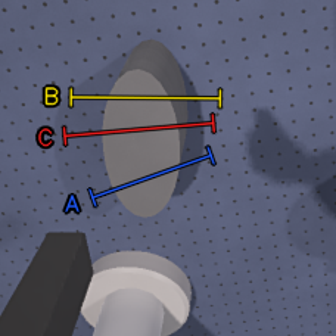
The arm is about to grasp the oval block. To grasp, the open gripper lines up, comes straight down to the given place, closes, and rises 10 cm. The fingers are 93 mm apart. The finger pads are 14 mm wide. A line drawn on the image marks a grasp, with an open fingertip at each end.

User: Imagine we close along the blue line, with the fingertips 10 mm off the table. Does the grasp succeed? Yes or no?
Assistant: No
